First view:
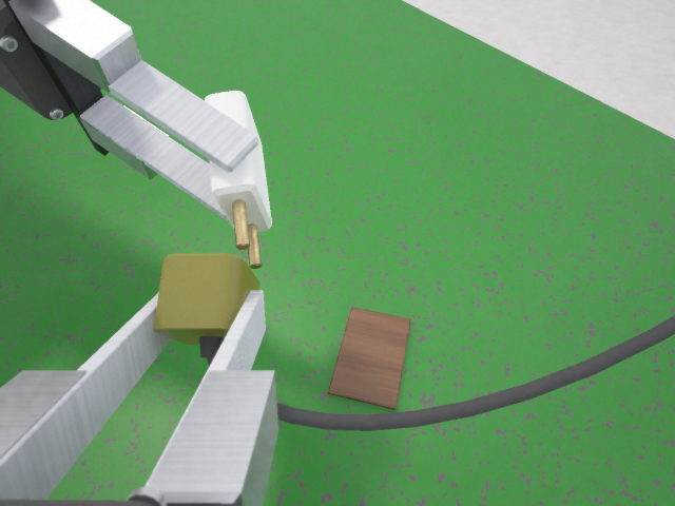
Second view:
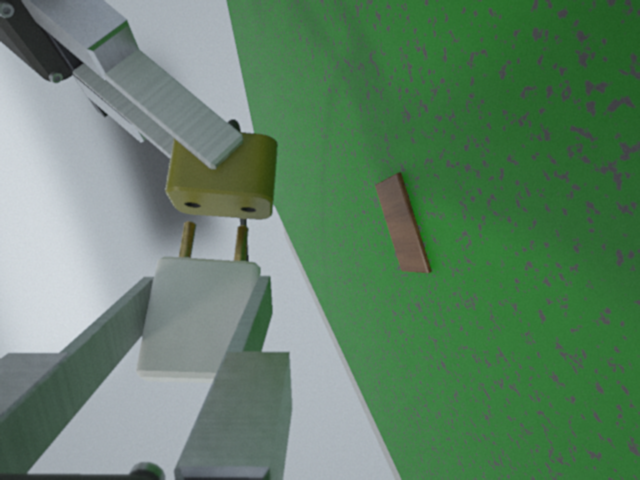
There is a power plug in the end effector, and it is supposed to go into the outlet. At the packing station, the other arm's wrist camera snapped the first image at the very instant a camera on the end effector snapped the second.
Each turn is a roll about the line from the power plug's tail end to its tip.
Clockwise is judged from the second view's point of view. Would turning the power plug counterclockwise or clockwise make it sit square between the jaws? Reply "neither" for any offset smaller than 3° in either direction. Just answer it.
counterclockwise
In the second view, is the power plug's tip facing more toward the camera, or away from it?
away
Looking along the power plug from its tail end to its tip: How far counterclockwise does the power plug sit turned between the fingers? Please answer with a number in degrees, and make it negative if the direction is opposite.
-9.8
